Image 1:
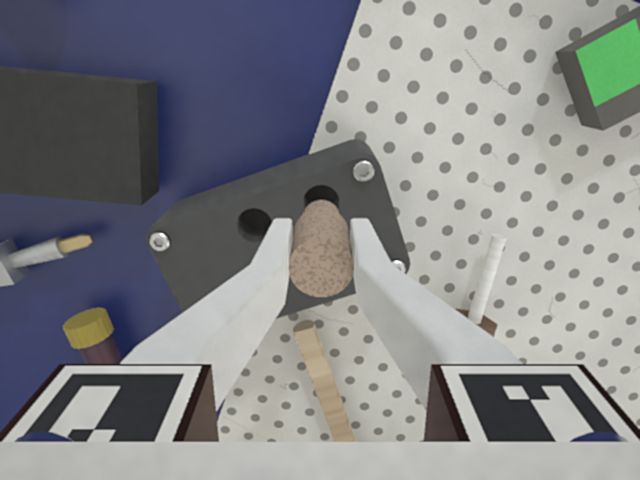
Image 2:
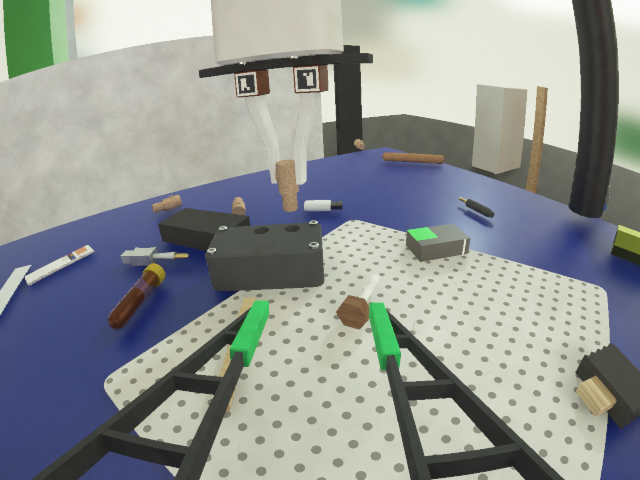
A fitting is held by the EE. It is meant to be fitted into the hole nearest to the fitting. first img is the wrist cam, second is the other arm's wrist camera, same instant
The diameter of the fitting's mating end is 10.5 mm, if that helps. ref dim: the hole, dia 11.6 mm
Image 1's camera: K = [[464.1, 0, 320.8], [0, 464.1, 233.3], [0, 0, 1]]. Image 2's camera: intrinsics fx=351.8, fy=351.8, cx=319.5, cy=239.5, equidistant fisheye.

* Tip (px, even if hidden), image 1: (321, 217)
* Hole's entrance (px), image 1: (321, 202)
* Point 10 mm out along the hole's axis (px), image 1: (321, 212)
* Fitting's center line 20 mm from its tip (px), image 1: (321, 243)
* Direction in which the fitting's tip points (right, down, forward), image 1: [0.00, -0.35, 0.94]
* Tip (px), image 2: (290, 209)
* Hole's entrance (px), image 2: (292, 228)
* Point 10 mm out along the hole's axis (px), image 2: (291, 216)
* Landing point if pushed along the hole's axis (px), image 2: (292, 228)
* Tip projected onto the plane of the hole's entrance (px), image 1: (321, 202)

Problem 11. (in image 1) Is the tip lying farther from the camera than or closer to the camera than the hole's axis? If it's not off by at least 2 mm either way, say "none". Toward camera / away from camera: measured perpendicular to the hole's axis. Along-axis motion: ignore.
none

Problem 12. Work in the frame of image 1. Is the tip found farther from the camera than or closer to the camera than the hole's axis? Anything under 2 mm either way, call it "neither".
neither
